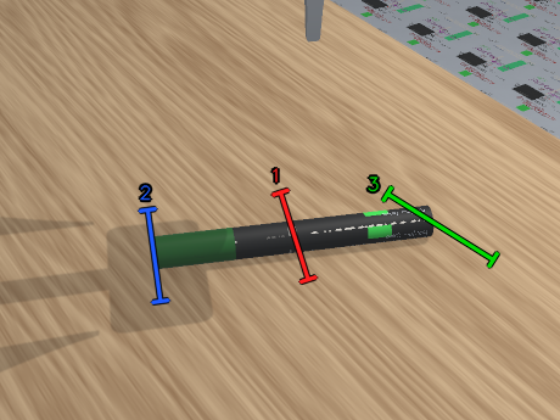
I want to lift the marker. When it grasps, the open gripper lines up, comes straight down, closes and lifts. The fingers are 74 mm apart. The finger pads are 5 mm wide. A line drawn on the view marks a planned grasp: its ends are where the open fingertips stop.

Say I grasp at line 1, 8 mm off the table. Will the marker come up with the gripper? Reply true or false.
true
